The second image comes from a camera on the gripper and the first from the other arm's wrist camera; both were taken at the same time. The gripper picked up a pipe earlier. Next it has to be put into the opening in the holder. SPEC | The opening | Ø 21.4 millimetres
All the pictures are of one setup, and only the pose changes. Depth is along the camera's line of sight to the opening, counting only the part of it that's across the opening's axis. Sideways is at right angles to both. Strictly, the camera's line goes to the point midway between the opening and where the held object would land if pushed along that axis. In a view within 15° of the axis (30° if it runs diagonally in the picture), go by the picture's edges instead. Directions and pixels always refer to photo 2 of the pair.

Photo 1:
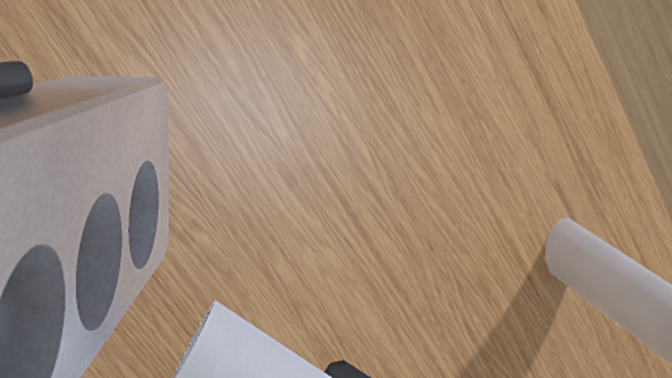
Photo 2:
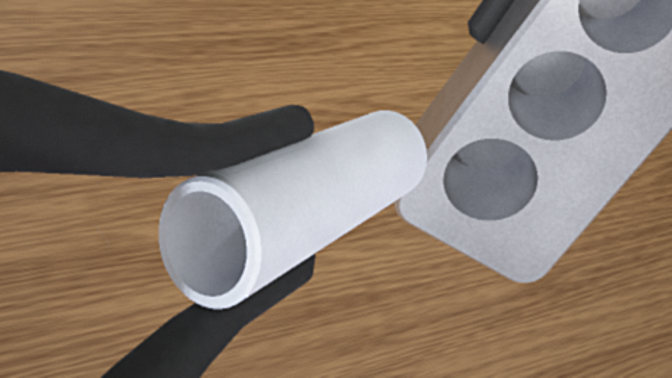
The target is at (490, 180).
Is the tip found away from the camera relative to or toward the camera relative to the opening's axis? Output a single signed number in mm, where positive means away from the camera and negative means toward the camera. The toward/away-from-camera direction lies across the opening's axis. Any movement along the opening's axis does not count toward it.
-13.2
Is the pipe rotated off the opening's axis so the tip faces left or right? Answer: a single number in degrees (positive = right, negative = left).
+24
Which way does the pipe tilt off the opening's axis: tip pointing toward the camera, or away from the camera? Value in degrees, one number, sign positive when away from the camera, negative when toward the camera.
+17

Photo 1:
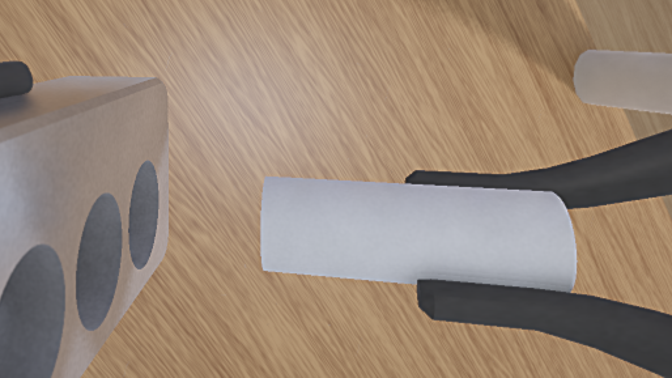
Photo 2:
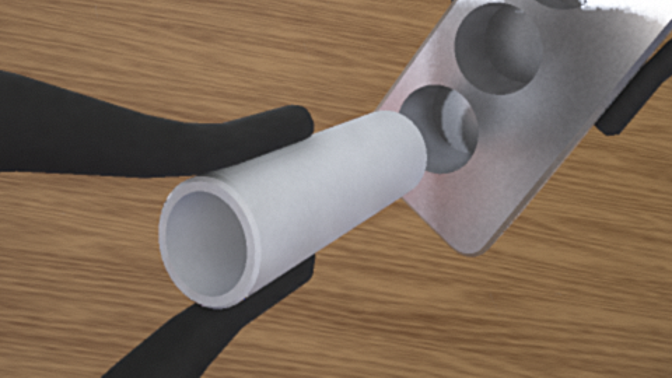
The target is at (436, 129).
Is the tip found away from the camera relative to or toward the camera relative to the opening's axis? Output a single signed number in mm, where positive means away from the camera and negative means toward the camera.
0.0
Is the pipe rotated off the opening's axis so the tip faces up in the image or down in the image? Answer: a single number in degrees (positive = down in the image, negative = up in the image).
0
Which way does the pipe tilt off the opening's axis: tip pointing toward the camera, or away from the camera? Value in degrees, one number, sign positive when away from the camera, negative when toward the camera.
0
